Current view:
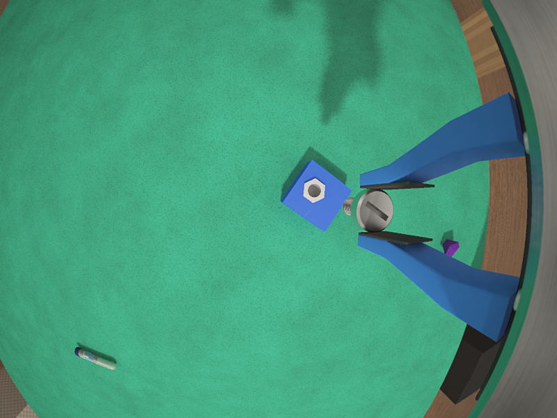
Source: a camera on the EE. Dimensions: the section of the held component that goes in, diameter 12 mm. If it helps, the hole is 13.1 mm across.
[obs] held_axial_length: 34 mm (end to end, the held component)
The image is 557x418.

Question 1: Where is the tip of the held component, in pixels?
[350, 206]
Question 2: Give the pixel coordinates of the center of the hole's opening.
[314, 190]
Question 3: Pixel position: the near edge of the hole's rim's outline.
[307, 189]
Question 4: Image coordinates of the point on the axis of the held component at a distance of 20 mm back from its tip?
[364, 208]
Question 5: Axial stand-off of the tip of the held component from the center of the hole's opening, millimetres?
Unclear at this size: roughly 74 to 98 mm. A closer look would settle it.
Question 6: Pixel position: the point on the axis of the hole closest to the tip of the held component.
[345, 191]
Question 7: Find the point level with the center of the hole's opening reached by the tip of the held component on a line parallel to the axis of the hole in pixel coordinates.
[317, 200]
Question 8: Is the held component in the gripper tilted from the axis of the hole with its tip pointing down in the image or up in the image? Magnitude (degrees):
0 degrees
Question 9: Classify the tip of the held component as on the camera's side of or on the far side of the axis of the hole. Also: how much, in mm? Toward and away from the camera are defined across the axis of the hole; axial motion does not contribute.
5 mm to the far side
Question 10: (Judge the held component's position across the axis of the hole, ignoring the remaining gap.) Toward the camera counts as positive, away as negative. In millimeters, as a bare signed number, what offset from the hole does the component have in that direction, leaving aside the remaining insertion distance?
-5
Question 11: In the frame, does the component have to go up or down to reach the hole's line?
It has to go up in the frame.
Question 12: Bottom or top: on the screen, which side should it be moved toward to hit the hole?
top
